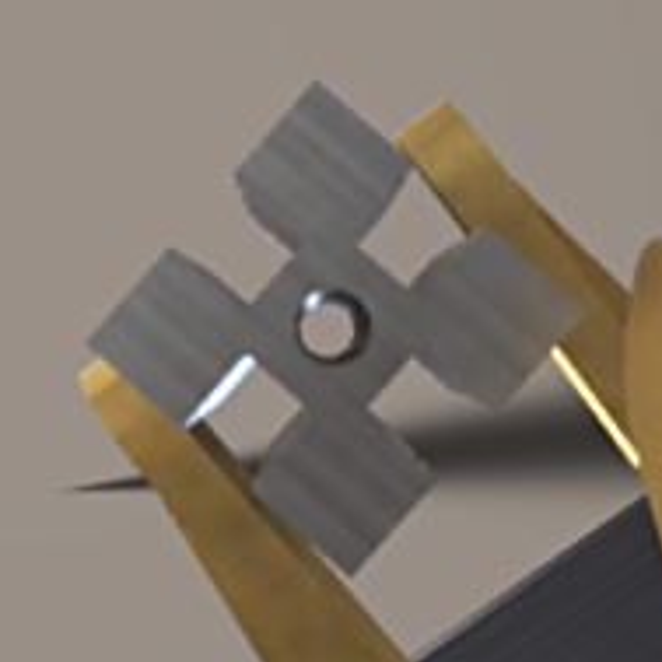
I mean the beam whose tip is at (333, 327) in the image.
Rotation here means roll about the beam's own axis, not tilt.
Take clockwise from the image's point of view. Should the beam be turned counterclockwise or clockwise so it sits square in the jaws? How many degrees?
clockwise, 12 deg
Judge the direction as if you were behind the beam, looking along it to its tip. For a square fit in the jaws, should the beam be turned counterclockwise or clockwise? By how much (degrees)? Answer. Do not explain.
counterclockwise, 12 deg
